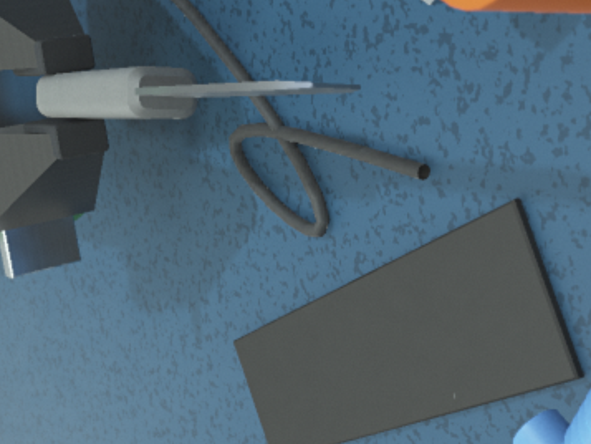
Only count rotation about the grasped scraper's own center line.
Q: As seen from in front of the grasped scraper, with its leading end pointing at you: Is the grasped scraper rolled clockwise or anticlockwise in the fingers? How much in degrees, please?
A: 11 degrees clockwise
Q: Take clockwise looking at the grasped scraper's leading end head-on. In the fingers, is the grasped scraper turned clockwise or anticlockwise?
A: Clockwise
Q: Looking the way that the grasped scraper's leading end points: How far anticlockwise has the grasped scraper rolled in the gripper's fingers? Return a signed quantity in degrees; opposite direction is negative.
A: 11
